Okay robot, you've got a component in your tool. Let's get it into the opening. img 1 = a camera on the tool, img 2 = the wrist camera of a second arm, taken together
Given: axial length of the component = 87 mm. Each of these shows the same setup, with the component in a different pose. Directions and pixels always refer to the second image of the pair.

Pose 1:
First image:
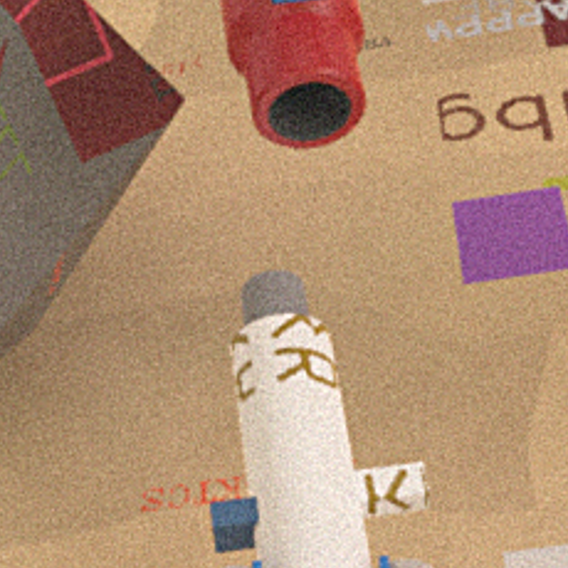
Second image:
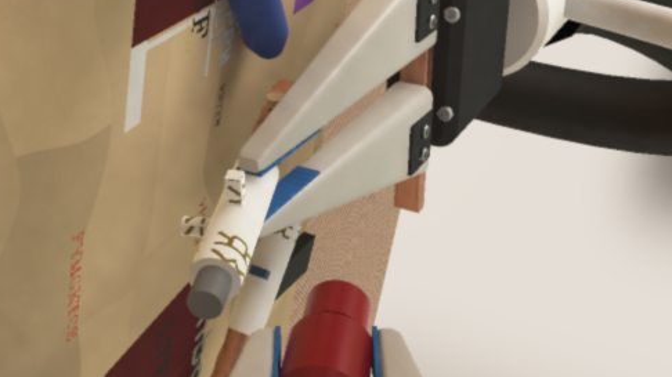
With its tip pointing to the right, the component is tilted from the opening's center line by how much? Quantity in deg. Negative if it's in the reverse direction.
0
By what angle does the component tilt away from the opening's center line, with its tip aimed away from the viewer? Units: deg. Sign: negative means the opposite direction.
0
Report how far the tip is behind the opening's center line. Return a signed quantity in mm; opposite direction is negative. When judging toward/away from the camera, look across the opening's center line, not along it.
11.5
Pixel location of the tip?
x=204, y=305
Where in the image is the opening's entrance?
x=338, y=303
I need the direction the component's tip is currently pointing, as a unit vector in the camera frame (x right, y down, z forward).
[-0.14, 0.45, -0.88]
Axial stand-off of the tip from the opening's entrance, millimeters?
1.8 mm

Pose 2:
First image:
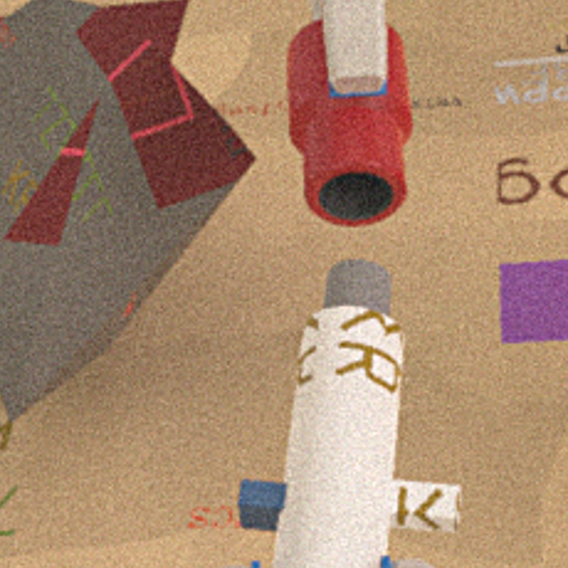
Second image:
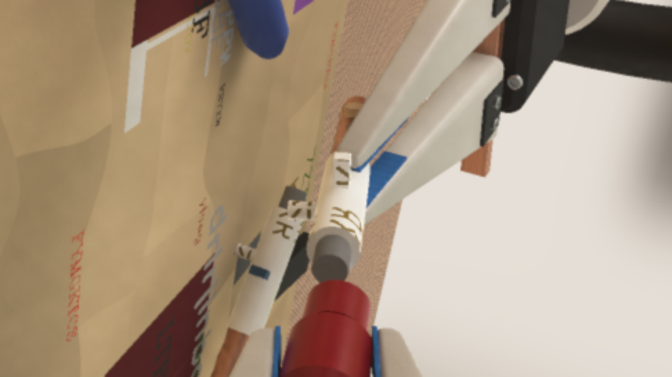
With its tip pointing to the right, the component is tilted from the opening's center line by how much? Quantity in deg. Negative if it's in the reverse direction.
1
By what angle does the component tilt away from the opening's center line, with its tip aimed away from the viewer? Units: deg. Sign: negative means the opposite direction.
-9
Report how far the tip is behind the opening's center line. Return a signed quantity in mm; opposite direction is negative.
0.6
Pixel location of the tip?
x=330, y=270
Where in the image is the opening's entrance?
x=338, y=303
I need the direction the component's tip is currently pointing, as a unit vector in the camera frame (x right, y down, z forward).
[-0.10, 0.31, -0.94]
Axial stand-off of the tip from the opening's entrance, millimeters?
9.3 mm

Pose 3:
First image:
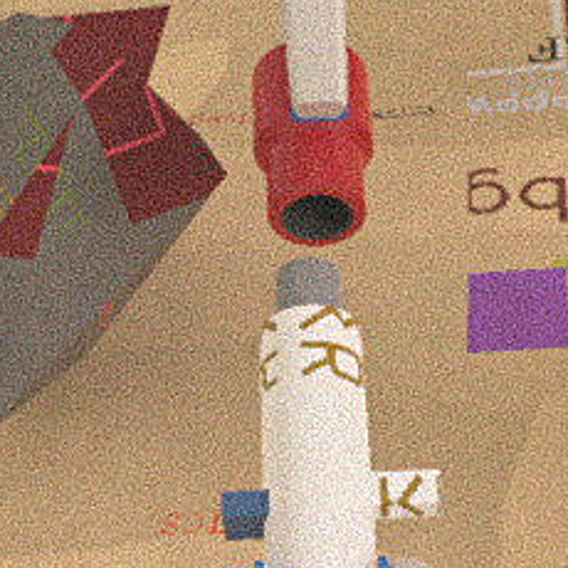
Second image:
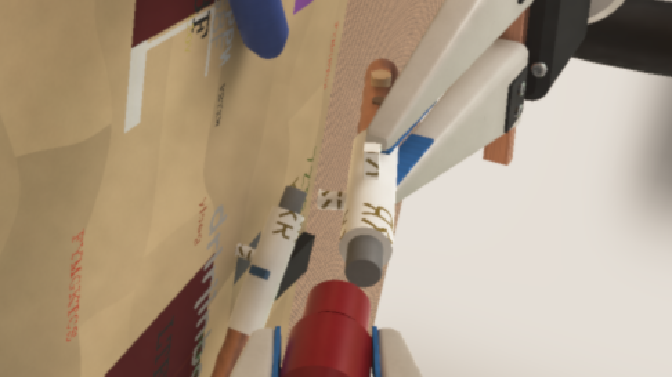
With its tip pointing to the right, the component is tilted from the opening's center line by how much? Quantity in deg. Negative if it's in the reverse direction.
2
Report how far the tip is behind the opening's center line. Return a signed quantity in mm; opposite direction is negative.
1.0
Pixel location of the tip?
x=363, y=273
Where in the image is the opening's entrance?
x=338, y=303
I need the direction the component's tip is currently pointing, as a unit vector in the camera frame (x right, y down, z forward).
[-0.10, 0.45, -0.89]
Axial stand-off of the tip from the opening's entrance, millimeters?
10.8 mm

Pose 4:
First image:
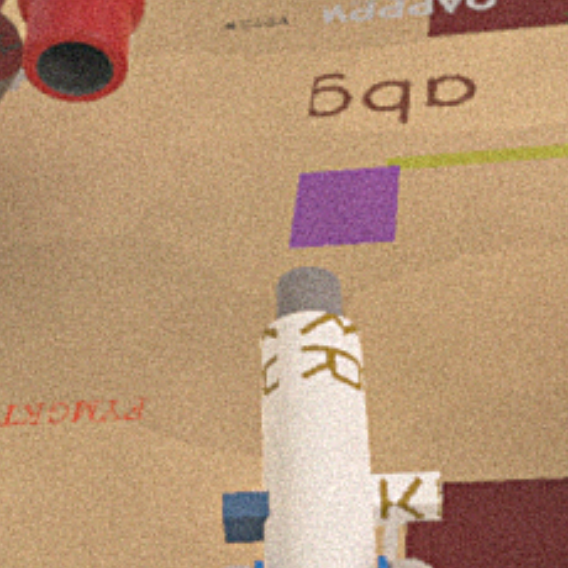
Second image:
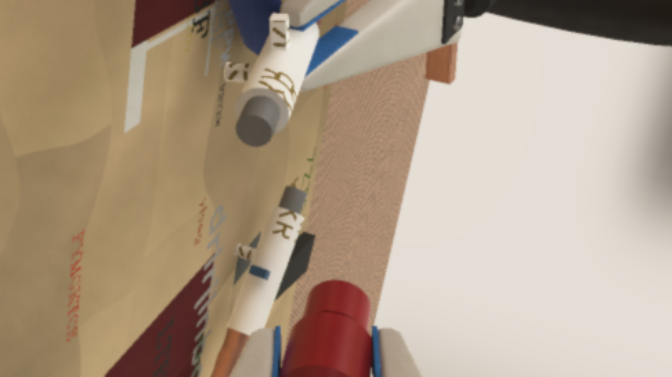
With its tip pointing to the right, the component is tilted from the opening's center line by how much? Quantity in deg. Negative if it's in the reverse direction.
0
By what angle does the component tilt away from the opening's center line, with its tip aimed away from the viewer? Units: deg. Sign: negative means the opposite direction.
0
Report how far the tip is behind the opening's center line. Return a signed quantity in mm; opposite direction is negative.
-19.7
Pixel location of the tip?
x=253, y=131
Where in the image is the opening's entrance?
x=338, y=303
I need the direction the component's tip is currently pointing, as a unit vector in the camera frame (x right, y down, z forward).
[-0.14, 0.45, -0.88]
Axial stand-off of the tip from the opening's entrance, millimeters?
17.4 mm

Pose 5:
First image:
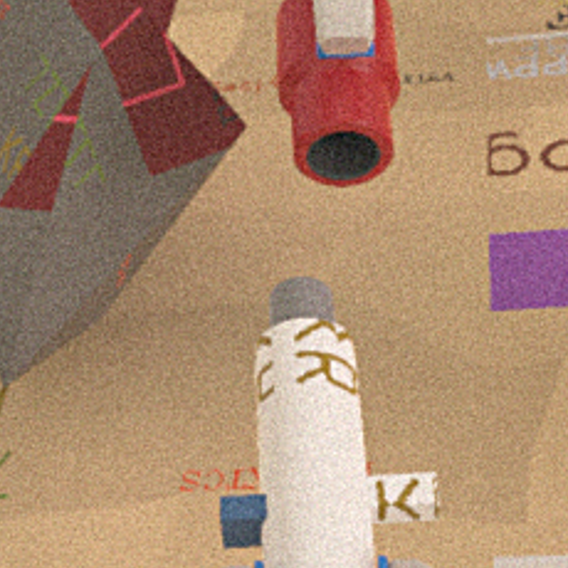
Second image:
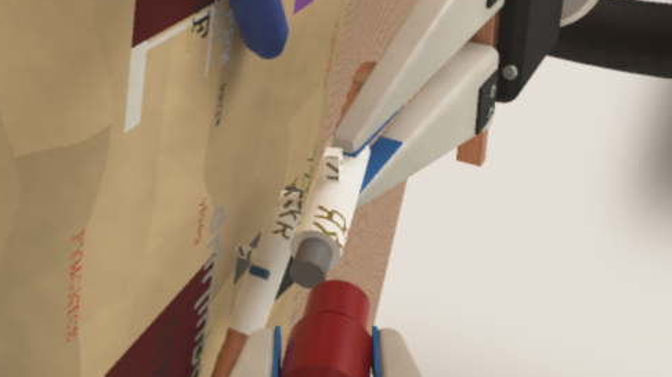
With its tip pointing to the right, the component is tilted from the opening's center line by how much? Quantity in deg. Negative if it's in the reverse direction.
-3
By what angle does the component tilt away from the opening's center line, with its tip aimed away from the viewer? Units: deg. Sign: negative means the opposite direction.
2
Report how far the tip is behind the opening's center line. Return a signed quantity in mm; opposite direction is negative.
7.0
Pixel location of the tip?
x=307, y=275
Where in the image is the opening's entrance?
x=338, y=303
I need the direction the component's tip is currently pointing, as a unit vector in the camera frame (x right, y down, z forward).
[-0.19, 0.46, -0.87]
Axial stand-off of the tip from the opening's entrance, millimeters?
13.8 mm
